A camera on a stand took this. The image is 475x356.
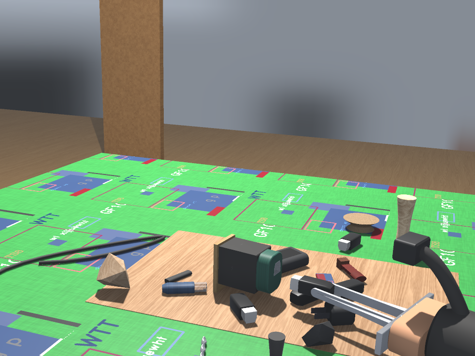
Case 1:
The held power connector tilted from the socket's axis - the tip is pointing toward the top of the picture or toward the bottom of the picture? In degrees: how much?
1° down
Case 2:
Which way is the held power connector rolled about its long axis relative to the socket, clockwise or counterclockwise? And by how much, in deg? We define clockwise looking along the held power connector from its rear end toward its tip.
Can't tell exactly from this view: somewhere between 23° clockwise and 14° counterclockwise. I'd look again from closer, or from another side.
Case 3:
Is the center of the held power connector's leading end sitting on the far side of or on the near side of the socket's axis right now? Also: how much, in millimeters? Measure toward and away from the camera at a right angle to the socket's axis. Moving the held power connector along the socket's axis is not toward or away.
Can't tell exactly from this view: probably between 9.0 mm to the near side and 4.0 mm to the far side. I'd look again from closer, or from another side.
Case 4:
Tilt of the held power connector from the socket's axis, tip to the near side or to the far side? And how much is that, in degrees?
1° to the near side
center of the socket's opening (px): (277, 267)
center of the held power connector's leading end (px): (292, 281)
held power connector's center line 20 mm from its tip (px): (308, 285)
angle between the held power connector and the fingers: 12°
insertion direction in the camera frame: [-0.86, -0.16, 0.49]
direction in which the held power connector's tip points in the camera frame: [-0.87, -0.15, 0.47]
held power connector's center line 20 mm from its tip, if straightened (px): (308, 285)
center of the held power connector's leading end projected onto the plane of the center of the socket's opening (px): (273, 276)
